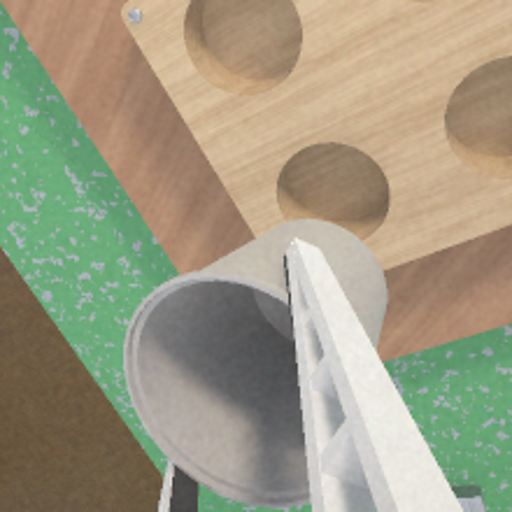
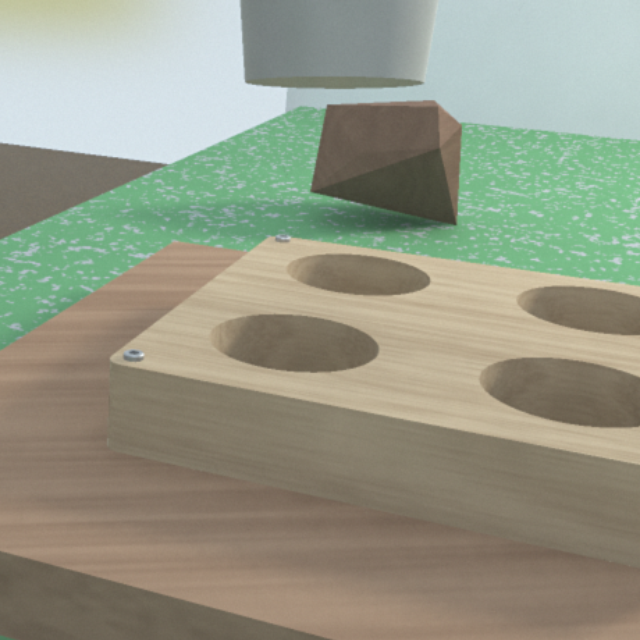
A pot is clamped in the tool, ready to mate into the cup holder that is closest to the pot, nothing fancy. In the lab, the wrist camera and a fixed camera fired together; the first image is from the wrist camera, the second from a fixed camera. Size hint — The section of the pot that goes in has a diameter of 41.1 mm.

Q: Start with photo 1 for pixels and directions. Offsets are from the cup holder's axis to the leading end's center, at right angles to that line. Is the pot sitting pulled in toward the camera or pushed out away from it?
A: Pulled in toward the camera, 2.0 mm.
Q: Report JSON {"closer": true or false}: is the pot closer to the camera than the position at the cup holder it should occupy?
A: {"closer": true}
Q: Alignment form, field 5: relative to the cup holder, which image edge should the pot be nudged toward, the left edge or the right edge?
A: Left edge
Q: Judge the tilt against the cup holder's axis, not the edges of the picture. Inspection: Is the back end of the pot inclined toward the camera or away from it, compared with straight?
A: The back end is inclined 4° toward the camera.
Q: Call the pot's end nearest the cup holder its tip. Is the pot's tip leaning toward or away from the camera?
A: It's leaning away from the camera.
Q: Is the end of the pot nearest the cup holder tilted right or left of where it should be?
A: right
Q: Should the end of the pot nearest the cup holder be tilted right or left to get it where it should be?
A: left
